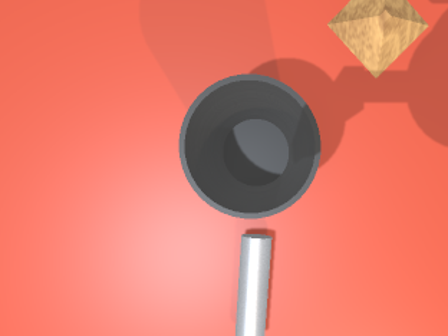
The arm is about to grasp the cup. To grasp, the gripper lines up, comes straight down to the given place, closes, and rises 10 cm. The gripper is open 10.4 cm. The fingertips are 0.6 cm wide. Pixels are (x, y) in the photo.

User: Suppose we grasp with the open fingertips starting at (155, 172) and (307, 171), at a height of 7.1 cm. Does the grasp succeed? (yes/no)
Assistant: no
